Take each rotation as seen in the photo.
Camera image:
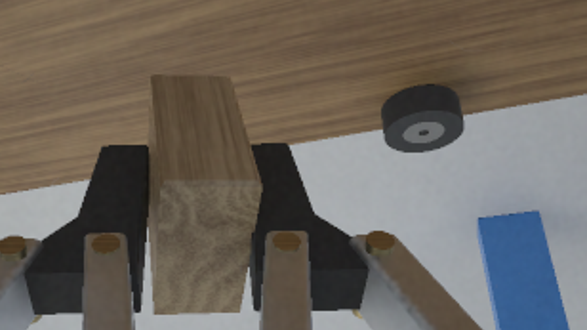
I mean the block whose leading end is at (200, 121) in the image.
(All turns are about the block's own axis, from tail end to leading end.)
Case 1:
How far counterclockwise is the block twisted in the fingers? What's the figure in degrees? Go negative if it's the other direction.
+5.3
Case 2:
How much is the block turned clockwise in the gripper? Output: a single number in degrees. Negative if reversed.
-5.3
